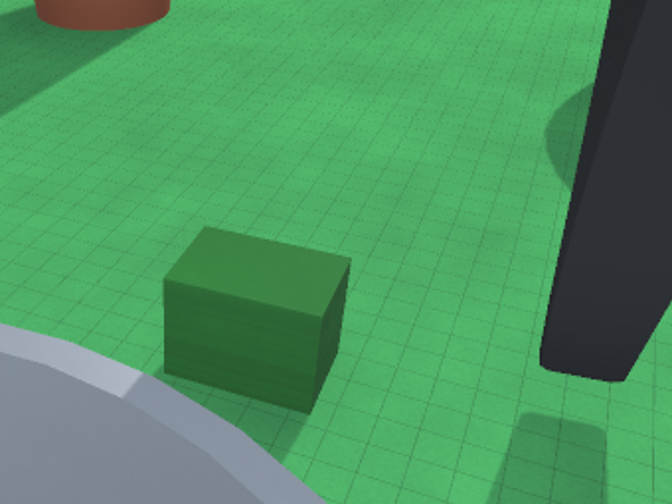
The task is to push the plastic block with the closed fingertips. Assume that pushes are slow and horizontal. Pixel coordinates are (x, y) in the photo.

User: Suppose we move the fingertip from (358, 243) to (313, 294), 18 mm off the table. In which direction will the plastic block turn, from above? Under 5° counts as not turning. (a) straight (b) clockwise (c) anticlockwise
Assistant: b
